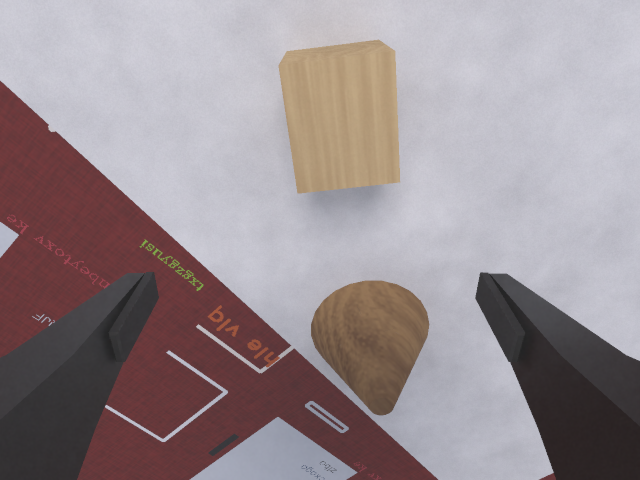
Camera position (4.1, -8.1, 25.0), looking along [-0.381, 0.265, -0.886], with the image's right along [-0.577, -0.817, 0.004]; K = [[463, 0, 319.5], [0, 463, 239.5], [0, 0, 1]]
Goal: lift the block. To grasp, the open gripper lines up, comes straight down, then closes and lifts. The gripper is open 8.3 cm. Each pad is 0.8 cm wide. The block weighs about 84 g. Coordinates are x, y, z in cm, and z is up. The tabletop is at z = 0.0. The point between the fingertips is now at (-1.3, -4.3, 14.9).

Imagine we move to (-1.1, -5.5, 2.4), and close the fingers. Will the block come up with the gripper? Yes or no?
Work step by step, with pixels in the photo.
Open fingertips: (251, 129) and (420, 129)
Their height above the table: 2.4 cm
Way in: clear.
The fingers overlap it by 3.2 cm from their tips.
Width at the pads: 4.7 cm
Once gripped, the pads press on it about 5° from head-on.
Weight: about 84 g
Center of mass: (340, 112), 0.9 cm horizontally from the middle of where it's gripped
The pads can hold that.
Answer: Yes

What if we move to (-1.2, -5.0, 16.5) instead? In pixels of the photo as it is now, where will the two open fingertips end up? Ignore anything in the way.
(154, 306) and (524, 306)

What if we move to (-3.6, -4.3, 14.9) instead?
(215, 340) and (513, 340)
